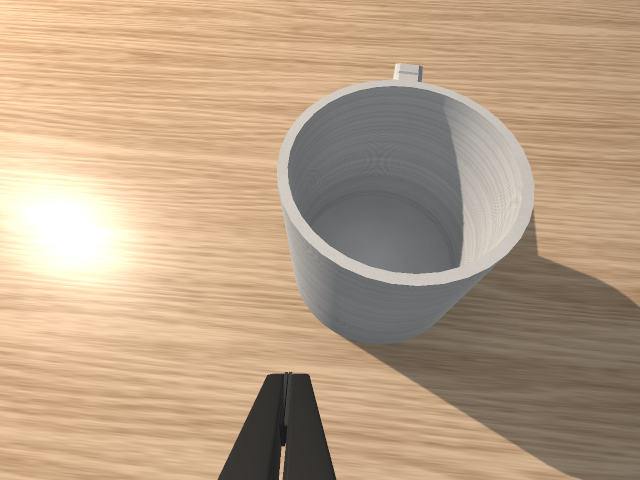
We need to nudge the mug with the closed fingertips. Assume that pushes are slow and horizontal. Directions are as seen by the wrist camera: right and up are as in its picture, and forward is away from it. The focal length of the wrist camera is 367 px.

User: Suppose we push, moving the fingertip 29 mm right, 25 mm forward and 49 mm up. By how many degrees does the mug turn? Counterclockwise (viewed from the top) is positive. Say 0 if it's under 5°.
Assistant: 0

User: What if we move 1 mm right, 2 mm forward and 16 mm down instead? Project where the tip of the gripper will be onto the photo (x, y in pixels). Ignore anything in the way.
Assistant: (293, 432)

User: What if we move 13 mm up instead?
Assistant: (289, 337)

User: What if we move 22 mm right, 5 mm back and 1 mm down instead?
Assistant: (366, 391)
